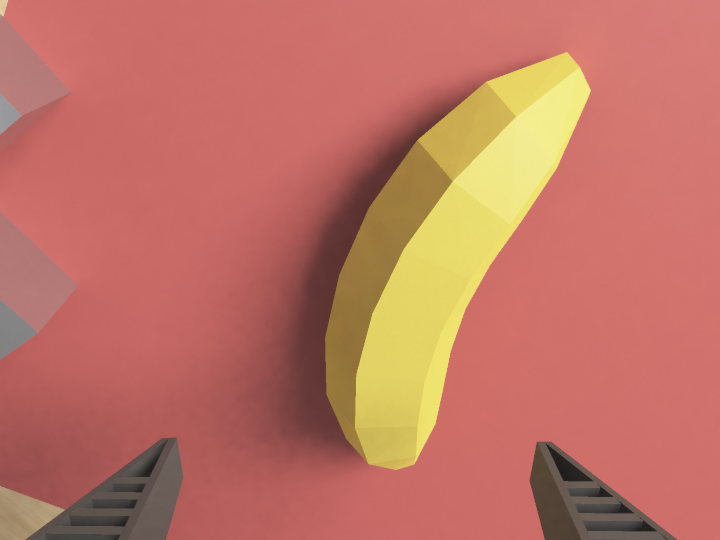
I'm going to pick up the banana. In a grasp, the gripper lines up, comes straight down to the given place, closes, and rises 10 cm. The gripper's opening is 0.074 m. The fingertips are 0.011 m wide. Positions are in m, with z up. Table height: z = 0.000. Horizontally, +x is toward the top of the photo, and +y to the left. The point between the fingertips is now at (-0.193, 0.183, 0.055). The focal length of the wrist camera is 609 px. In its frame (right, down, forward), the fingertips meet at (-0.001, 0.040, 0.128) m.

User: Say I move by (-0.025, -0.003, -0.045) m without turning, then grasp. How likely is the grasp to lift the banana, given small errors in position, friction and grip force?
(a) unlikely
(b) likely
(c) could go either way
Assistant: b

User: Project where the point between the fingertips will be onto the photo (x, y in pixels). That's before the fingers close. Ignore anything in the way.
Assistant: (369, 412)

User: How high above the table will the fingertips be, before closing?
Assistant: 0.010 m

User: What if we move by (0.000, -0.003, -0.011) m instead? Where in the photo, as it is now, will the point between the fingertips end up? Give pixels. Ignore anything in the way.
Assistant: (372, 424)

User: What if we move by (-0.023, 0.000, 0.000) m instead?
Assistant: (357, 536)

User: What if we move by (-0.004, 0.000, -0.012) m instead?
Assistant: (357, 433)

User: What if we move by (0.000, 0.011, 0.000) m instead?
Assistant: (304, 459)

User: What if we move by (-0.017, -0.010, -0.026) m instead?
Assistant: (397, 433)

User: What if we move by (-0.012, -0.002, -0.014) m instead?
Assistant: (364, 454)
